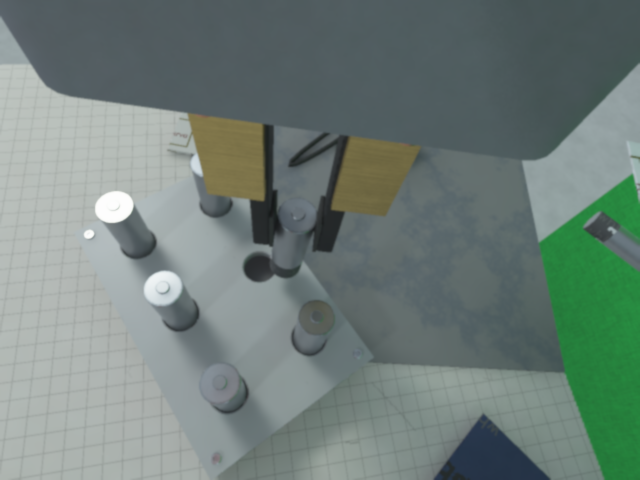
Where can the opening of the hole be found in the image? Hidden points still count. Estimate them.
[259, 266]

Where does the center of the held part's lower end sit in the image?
[285, 263]

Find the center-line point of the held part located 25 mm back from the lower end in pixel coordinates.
[290, 242]

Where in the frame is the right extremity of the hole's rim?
[276, 266]

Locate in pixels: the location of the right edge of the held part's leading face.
[300, 264]

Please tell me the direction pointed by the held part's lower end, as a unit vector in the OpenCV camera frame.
[-0.18, 0.38, 0.91]

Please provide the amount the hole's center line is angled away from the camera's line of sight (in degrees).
22.0

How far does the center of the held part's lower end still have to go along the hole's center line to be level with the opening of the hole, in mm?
11.7 mm

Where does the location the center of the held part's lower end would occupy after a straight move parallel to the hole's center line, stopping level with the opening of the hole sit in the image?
[284, 273]

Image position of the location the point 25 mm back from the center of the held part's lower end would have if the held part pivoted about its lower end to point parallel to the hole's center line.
[287, 240]

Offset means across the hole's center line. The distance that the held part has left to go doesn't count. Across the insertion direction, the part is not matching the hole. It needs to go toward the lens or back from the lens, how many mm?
Back from the lens, 3.2 mm.

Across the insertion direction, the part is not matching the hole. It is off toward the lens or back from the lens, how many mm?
Toward the lens, 3.2 mm.

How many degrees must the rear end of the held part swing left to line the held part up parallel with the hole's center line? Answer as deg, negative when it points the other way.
3.2

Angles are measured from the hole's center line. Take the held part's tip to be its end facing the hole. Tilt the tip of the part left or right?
Right

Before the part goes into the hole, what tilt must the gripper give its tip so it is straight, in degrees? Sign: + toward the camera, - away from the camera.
+2.3°

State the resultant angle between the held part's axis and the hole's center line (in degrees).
3.9

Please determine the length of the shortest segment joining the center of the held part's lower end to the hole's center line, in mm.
12.2
